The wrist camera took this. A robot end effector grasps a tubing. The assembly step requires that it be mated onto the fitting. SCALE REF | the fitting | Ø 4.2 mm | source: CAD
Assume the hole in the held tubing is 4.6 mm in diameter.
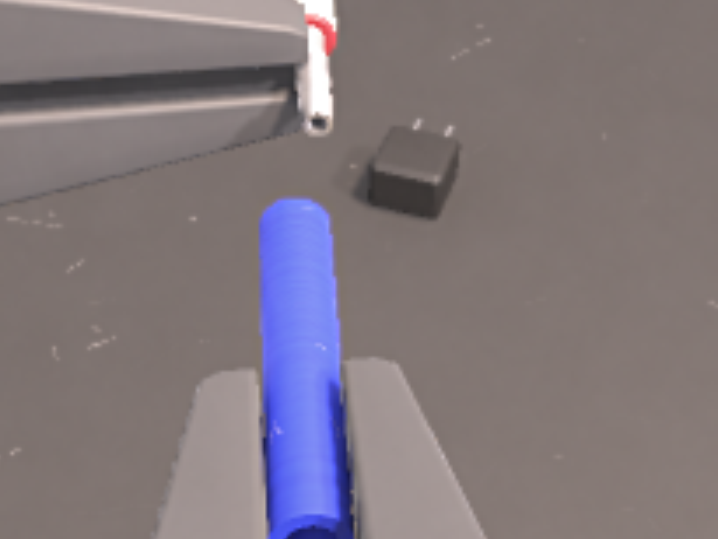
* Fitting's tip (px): (317, 124)
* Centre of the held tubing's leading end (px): (294, 225)
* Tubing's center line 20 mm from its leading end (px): (300, 353)
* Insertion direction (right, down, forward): [-0.12, -0.62, 0.78]
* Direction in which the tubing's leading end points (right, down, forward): [-0.09, -0.62, 0.78]
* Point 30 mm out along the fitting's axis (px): (339, 294)

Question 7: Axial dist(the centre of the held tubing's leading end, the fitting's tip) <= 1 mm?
No
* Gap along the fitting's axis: 17 mm
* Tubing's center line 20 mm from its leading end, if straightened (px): (306, 353)
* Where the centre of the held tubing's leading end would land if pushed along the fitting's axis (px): (285, 132)

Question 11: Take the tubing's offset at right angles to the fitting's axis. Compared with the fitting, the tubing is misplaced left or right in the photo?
Left

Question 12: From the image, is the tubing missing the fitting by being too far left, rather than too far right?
Yes

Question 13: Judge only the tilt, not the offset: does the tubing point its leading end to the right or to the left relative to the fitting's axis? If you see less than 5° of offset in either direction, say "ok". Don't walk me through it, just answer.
ok

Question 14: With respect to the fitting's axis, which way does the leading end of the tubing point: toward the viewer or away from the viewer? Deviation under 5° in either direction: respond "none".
none
